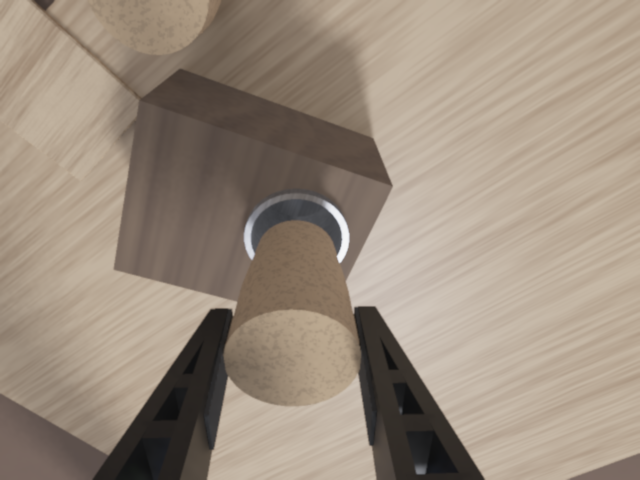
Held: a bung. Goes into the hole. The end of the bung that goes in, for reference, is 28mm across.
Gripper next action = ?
It's lined up and straight, so push it straight in.

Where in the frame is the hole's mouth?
(296, 240)

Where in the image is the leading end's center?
(296, 254)

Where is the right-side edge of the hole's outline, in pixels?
(342, 241)

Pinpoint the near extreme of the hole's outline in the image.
(298, 198)

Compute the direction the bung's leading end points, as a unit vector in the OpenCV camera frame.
[-0.03, -0.53, 0.85]

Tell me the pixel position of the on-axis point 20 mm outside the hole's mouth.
(295, 278)

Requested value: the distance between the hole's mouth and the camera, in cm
13.7 cm

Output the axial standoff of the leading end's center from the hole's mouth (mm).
8

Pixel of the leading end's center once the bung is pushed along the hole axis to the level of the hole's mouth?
(296, 240)

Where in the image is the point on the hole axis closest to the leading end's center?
(296, 254)
